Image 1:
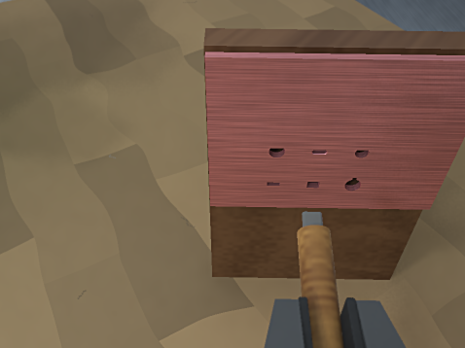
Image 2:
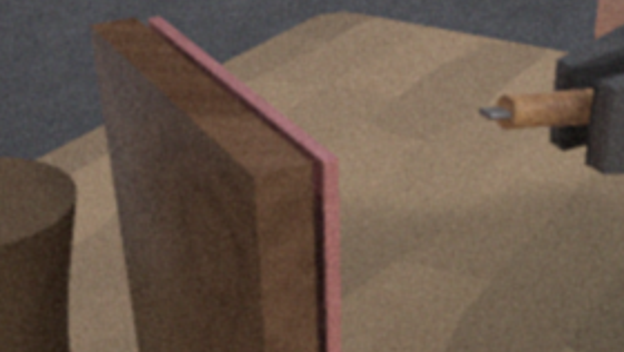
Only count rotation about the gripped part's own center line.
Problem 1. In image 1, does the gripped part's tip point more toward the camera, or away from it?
away
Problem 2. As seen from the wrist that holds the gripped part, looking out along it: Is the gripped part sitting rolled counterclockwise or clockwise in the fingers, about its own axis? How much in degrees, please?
0°
